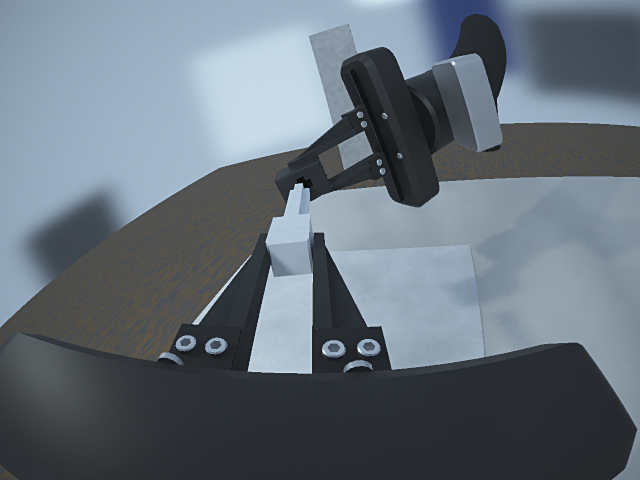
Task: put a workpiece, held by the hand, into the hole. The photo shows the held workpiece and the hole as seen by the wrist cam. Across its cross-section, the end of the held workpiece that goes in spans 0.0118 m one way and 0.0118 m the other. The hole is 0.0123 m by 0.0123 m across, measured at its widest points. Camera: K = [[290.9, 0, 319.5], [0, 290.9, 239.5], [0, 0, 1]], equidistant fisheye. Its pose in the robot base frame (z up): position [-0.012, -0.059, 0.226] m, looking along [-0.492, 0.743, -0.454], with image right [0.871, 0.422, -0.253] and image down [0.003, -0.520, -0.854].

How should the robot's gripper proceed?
Tilt the workpiece's back end 3 degrees right, pivoting on its tip. Roll it 18 degrees counterclockwise, as seen from its back end. Shift the workpiece 2.3 mm right. Then guide it straight in.
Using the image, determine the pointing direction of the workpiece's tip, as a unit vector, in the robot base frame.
[-0.45, 0.89, 0.00]
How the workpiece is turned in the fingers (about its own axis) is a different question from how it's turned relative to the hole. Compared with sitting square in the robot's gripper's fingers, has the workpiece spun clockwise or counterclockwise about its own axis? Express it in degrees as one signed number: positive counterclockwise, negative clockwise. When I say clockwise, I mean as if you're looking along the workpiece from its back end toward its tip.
6
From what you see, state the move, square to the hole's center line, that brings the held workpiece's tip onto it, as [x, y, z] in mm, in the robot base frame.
[2.0, 1.2, -0.2]
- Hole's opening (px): [303, 185]
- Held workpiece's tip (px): [300, 192]
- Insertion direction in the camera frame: [-0.07, -0.45, 0.89]
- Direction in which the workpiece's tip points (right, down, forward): [-0.01, -0.47, 0.88]
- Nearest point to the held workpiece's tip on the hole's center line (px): [303, 191]
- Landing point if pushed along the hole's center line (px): [300, 186]
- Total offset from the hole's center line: 2.3 mm
